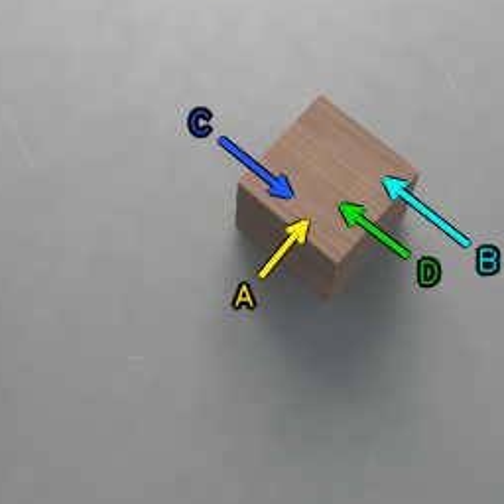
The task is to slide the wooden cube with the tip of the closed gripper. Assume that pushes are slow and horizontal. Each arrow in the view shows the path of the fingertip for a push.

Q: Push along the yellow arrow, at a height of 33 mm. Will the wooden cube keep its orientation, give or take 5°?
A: Yes.

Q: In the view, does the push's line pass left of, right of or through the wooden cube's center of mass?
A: Through it

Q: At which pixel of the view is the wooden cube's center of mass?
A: [324, 200]
